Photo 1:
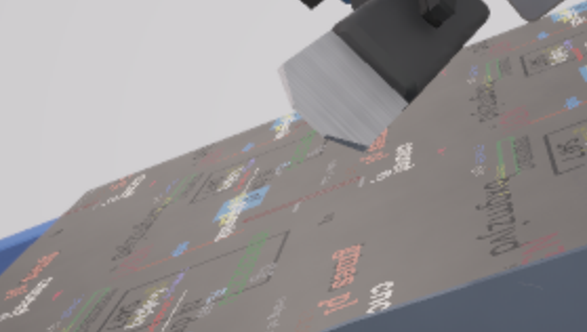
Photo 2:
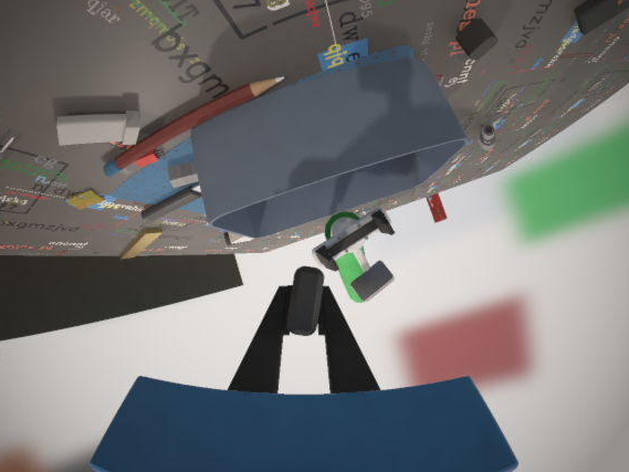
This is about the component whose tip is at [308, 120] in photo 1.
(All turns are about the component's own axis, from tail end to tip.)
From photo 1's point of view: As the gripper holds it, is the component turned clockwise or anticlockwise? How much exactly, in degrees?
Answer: 8° anticlockwise

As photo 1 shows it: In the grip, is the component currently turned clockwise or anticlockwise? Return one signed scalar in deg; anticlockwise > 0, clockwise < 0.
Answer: 8
